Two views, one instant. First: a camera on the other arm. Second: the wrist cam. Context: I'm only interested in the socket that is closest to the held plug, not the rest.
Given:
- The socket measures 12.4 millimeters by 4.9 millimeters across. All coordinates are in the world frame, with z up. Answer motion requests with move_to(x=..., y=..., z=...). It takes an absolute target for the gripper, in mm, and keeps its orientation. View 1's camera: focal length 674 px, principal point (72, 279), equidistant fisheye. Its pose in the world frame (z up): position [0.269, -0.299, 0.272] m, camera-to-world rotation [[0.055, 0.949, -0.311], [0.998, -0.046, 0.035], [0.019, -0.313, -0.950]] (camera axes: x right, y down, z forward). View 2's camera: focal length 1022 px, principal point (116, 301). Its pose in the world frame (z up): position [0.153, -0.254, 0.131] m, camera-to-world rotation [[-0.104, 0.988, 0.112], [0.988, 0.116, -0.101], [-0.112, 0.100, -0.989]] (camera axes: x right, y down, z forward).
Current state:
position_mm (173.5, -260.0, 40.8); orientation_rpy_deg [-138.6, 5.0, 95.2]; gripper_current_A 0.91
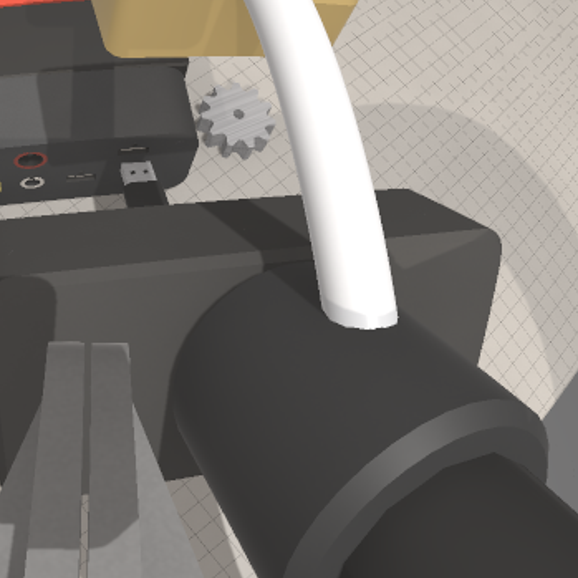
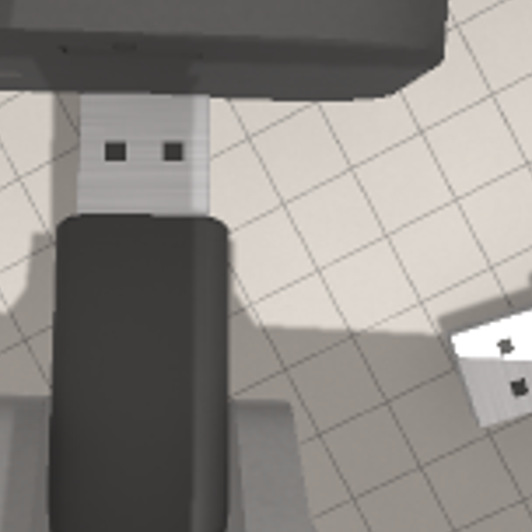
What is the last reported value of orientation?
[-138.6, 5.0, 95.2]
